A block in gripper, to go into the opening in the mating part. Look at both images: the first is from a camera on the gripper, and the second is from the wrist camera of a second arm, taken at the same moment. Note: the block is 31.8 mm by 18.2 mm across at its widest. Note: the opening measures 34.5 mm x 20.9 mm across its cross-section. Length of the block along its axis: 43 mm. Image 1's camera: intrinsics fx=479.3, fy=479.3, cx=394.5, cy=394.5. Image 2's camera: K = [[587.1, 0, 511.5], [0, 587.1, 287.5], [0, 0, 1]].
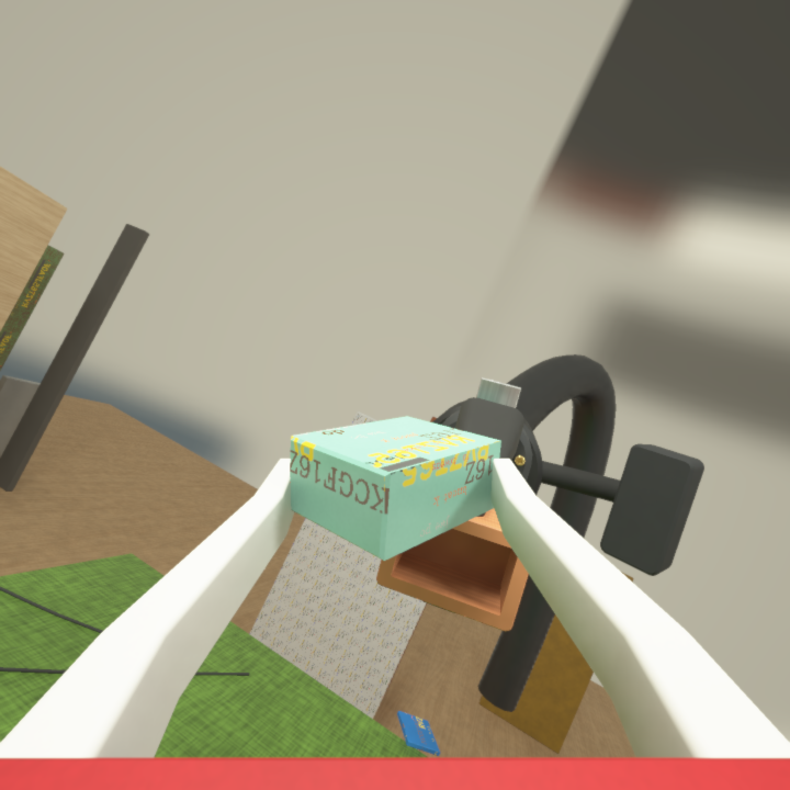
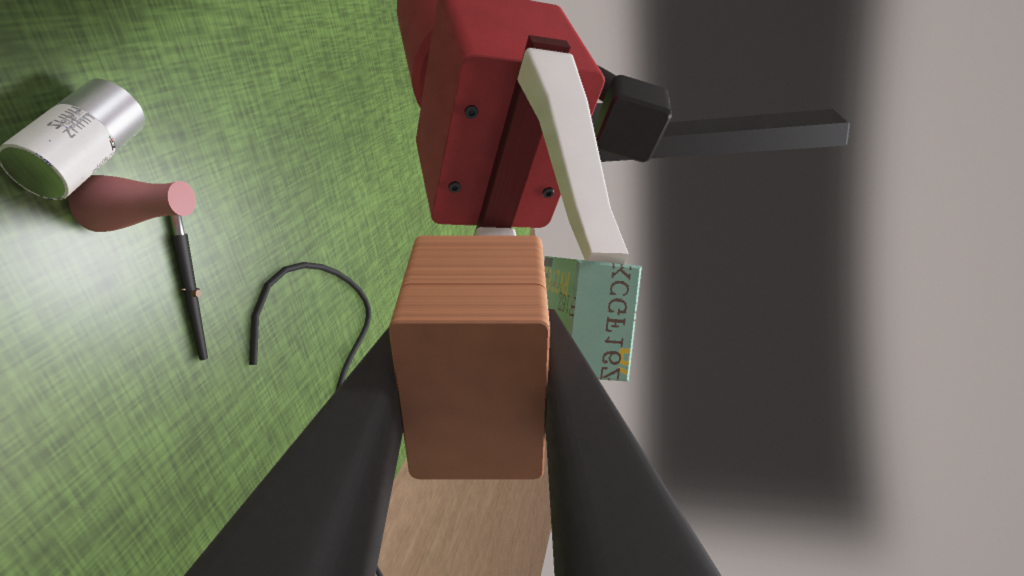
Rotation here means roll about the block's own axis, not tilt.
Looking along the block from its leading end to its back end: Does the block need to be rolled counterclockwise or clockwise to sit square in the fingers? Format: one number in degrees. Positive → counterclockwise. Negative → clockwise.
-6

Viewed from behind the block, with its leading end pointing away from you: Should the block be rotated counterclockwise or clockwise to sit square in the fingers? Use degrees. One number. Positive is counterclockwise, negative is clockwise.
+6

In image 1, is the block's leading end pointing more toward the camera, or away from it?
away

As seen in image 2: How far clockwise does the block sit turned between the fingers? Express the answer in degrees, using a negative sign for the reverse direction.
-6

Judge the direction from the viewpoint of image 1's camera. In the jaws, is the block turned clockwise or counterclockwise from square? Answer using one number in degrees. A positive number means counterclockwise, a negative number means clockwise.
-6

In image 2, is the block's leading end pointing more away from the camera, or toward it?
toward
